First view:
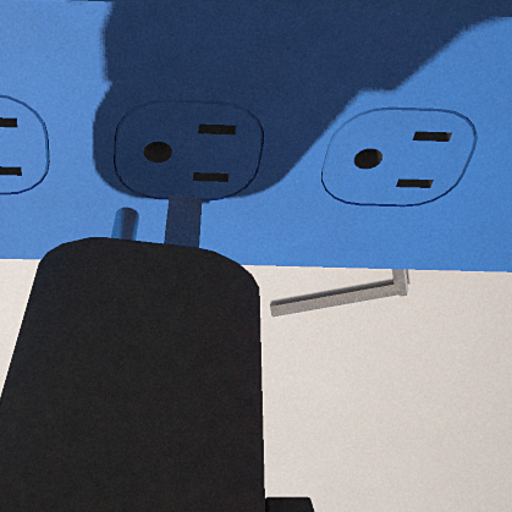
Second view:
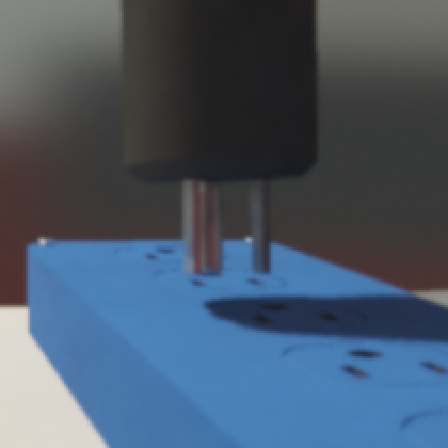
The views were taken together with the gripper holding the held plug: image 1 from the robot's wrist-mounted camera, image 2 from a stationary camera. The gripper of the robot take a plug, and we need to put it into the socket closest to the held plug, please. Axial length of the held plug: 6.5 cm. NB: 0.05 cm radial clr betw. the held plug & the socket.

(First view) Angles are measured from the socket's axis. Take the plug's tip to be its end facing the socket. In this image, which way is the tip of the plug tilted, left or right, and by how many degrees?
Right, 6 degrees
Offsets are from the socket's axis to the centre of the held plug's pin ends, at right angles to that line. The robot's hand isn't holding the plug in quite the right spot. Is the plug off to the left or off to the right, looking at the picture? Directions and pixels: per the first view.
It's off to the left.
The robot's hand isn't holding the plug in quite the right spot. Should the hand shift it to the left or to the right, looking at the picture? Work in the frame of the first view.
It should shift it to the right.
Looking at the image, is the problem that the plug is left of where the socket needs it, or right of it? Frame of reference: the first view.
It's left of it.
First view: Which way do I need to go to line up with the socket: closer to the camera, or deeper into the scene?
Closer to the camera.
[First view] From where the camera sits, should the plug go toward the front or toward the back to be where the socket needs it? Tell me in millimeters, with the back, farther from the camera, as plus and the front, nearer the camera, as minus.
-10.5 mm
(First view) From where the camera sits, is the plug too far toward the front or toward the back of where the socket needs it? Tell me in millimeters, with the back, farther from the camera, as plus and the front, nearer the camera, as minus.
+10.5 mm
